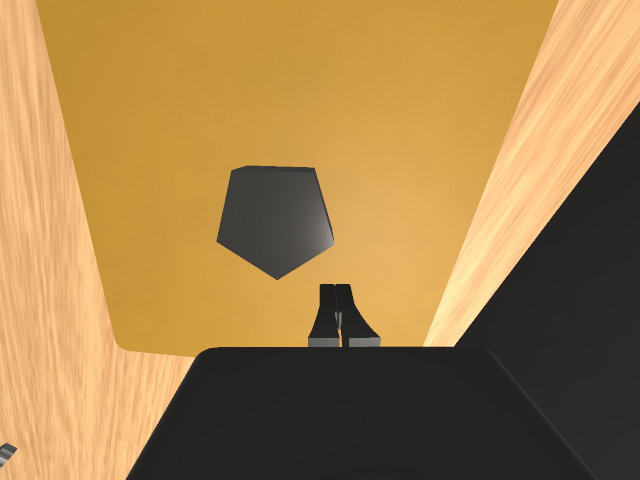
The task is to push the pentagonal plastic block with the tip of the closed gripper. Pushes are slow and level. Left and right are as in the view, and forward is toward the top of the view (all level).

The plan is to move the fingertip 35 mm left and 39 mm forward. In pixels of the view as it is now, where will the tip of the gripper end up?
[275, 233]

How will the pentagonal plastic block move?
It slides, and turns clockwise by about 30° (seen from above).

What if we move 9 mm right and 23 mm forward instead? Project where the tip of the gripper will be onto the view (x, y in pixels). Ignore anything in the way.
[350, 259]

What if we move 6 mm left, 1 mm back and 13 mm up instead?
[325, 306]

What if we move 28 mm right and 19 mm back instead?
[376, 316]

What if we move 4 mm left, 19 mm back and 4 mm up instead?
[328, 320]

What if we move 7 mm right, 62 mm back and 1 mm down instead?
[342, 362]
